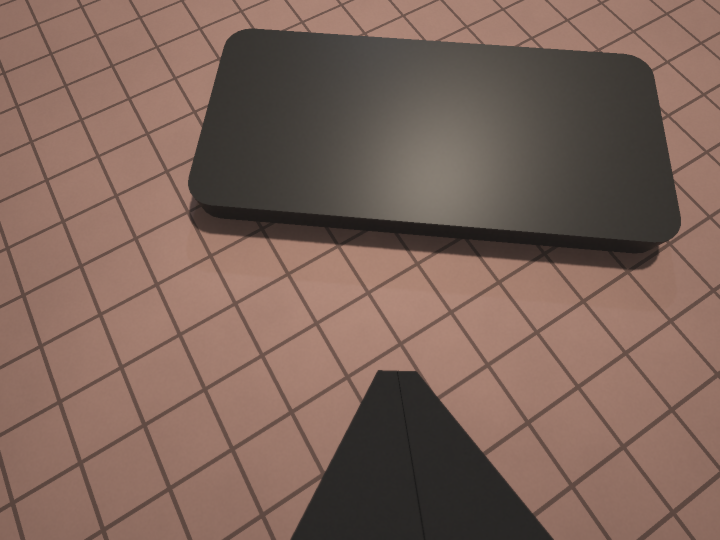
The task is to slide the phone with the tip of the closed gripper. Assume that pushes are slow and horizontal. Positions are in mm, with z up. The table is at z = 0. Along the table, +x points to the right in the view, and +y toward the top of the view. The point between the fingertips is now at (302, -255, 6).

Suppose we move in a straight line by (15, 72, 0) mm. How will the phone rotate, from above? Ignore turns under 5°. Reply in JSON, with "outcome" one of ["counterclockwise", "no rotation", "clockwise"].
{"outcome": "no rotation"}
